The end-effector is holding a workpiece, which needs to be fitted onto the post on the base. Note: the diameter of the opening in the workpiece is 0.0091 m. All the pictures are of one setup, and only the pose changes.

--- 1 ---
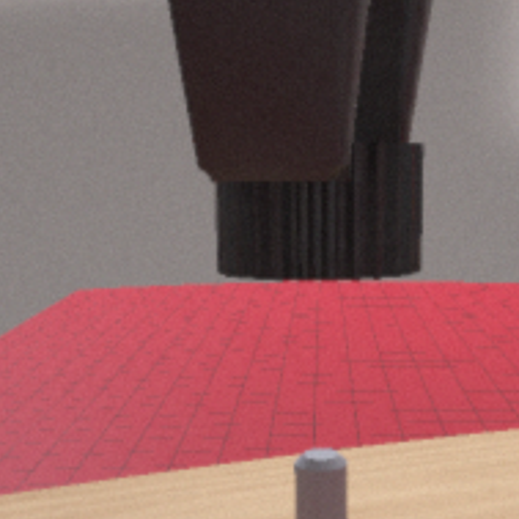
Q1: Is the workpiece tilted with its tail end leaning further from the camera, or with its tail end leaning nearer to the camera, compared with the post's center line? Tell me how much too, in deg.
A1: 0°

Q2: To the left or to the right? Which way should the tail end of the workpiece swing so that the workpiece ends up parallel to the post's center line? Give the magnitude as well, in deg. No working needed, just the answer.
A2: 0°

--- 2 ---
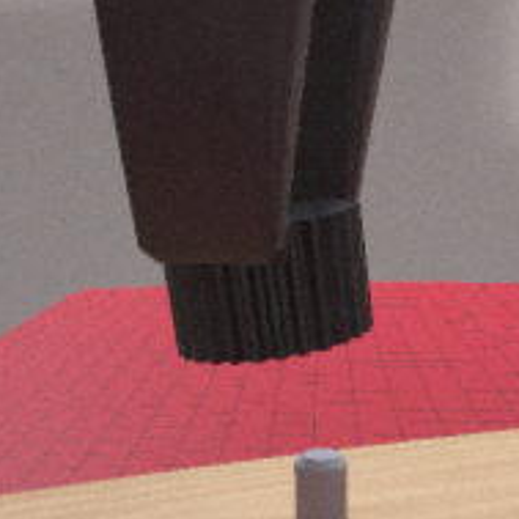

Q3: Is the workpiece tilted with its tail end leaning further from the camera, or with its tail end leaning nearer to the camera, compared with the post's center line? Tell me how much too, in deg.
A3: Nearer, 3°

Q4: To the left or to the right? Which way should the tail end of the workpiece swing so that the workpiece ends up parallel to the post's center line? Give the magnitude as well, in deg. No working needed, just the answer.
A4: Right, 7°
